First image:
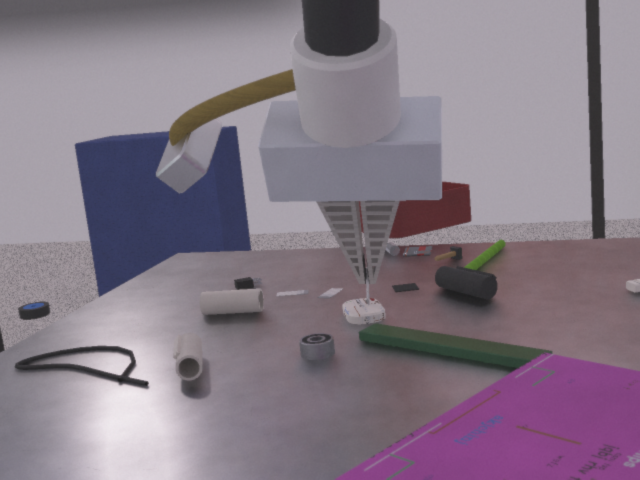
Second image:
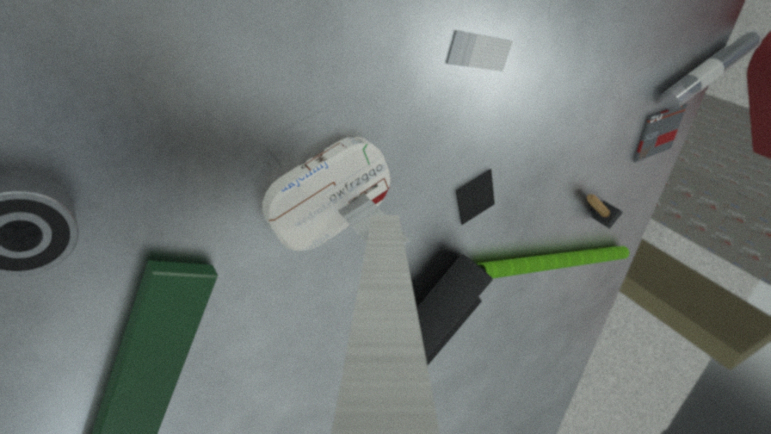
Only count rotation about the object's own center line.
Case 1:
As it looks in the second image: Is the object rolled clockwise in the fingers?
No
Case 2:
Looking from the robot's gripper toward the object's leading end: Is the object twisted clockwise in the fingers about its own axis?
No
